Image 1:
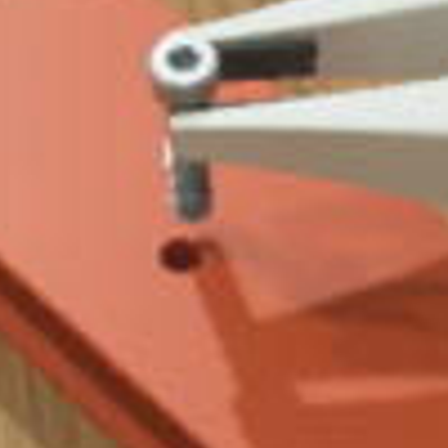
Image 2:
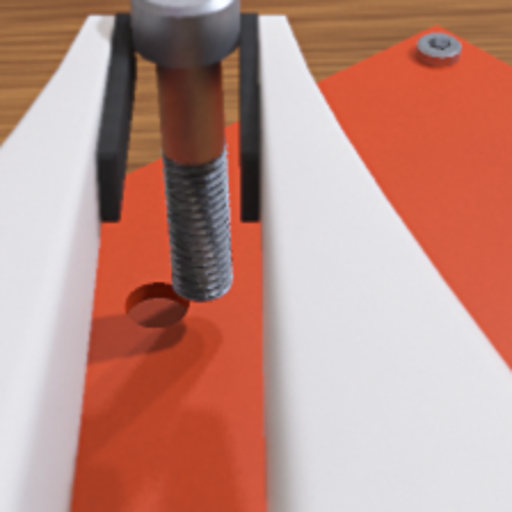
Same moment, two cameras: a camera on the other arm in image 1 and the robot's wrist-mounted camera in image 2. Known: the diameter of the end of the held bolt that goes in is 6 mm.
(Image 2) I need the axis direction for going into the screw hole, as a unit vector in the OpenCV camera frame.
[0.00, 0.87, 0.49]
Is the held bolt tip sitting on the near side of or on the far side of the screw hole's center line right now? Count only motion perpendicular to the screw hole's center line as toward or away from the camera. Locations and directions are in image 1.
far side
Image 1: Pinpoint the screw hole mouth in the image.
[180, 255]
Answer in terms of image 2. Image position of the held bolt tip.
[202, 282]
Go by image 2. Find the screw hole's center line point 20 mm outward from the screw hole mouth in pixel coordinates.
[150, 142]
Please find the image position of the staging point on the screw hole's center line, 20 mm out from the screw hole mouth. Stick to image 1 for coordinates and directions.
[177, 165]
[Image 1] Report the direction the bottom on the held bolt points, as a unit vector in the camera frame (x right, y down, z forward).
[0.08, 0.70, 0.71]
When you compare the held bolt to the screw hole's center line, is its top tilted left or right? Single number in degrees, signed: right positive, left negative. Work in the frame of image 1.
-1
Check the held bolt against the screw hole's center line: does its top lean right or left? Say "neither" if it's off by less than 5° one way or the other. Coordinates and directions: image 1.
neither
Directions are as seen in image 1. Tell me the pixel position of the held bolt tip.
[192, 207]
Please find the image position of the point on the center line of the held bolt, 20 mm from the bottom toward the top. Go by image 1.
[187, 120]
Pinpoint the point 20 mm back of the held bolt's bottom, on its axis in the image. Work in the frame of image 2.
[191, 111]
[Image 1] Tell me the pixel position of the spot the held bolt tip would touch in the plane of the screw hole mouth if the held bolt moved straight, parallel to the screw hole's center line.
[192, 228]
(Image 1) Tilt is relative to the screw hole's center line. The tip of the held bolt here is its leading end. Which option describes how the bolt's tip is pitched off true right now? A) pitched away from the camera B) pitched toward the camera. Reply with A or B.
A
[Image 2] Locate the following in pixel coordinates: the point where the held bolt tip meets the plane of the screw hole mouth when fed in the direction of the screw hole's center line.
[203, 319]
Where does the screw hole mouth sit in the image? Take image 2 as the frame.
[157, 304]
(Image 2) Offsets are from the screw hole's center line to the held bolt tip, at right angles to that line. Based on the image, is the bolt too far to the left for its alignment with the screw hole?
No
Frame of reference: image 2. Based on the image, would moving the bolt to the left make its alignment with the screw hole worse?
No
